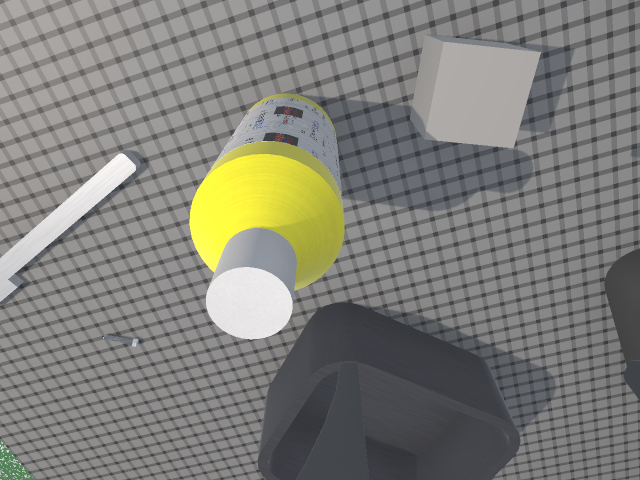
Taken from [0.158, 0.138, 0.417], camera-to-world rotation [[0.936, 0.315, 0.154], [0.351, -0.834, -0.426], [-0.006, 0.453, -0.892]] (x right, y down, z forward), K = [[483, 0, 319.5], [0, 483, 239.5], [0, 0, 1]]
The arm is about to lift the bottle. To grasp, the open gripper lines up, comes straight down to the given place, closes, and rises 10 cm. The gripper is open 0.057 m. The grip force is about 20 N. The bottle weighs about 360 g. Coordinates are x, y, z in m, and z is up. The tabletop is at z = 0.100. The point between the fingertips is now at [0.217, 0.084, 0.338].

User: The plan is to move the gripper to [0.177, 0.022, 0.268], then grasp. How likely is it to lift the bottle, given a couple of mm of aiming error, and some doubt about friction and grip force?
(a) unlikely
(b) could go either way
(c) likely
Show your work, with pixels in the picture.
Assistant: Open fingertips: [188, 331] and [337, 330]
Their height above the table: 0.168 m
Way in: clear.
Between the pads: nothing. They close 0.009 m to the side of it.
Answer: a

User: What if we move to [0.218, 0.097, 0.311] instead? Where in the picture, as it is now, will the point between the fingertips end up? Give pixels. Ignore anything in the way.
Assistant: [490, 258]

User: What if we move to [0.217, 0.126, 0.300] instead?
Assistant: [529, 139]

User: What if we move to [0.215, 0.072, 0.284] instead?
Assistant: [414, 278]

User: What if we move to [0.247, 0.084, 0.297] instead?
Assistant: [537, 302]

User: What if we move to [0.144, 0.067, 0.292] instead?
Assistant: [190, 233]

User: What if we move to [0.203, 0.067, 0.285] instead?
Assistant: [375, 282]

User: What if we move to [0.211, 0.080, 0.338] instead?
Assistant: [458, 376]
